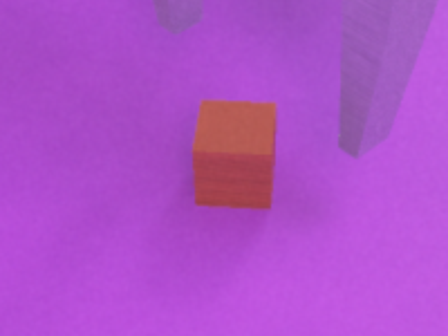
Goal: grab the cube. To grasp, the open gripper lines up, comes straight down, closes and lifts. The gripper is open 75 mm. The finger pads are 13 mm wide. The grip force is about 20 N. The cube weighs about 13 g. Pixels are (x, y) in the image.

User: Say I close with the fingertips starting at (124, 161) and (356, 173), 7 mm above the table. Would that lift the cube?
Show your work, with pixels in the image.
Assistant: Way in: clear.
The fingers overlap it by 18 mm from their tips.
Width at the pads: 23 mm
Once gripped, the pads press on it head-on.
Weight: about 13 g
Center of mass: (235, 154), 1 mm horizontally from the middle of where it's gripped
The pads can hold that.
Answer: Yes
